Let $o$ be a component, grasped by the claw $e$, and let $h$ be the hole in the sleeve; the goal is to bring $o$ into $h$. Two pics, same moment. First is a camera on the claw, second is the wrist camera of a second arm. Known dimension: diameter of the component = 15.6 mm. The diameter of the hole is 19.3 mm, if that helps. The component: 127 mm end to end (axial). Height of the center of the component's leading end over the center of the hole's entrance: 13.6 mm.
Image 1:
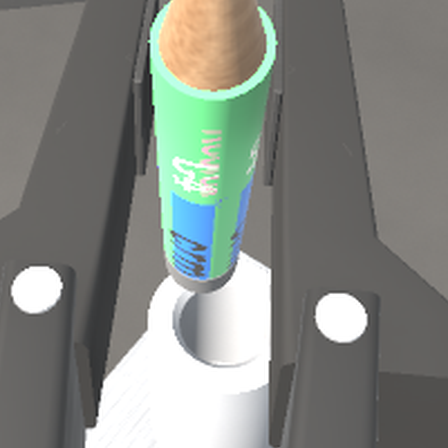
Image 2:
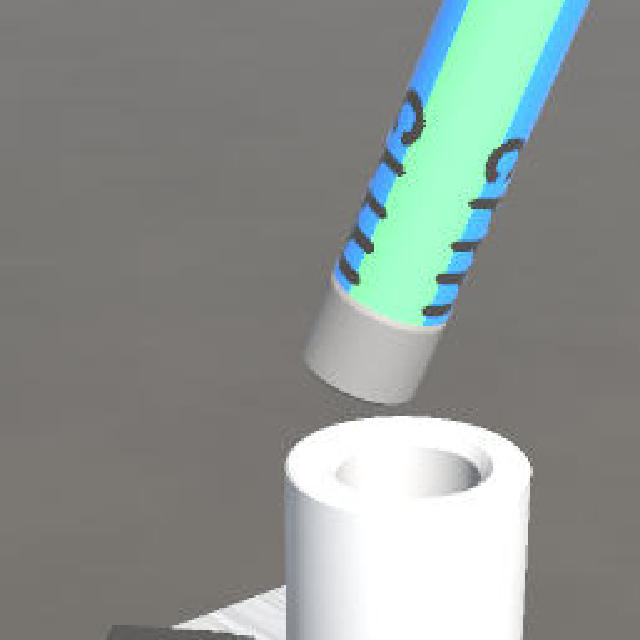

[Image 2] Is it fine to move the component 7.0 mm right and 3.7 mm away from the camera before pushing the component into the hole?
Not yet. Tilt the component's tail end 20° left and 6° away from the camera, pivoting on its leading end. Then make that move, and slide it straight in.
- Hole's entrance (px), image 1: (223, 319)
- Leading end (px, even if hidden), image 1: (201, 257)
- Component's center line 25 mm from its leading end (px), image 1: (203, 222)
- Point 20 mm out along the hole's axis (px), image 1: (227, 263)
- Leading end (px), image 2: (356, 376)
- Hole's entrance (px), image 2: (408, 462)
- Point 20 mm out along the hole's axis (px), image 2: (411, 320)
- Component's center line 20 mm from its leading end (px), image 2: (413, 241)
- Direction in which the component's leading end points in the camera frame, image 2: [-0.39, 0.77, 0.51]
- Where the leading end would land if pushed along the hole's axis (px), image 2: (355, 473)
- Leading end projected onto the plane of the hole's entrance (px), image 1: (199, 294)
